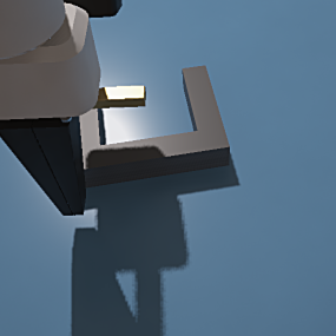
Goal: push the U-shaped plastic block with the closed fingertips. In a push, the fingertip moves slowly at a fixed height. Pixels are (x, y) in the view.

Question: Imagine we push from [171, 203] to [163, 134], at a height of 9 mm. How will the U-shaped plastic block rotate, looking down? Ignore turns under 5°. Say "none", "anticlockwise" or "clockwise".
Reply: anticlockwise
